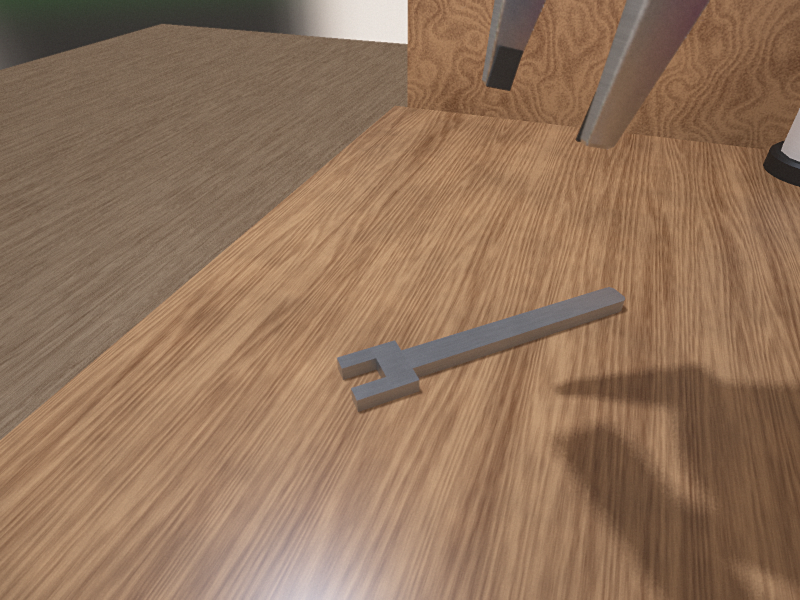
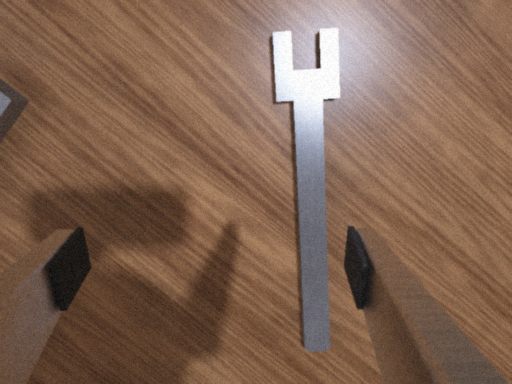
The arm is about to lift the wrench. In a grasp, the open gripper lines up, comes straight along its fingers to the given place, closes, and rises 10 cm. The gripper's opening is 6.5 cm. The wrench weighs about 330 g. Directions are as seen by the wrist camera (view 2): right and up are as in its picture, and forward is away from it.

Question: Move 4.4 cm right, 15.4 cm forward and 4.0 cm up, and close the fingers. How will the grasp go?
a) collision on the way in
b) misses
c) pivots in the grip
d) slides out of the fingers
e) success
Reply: b

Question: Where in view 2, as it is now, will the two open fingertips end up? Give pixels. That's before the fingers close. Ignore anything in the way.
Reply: [259, 149] and [365, 149]

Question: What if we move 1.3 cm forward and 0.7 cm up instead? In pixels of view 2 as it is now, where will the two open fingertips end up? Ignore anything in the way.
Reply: [105, 218] and [336, 217]
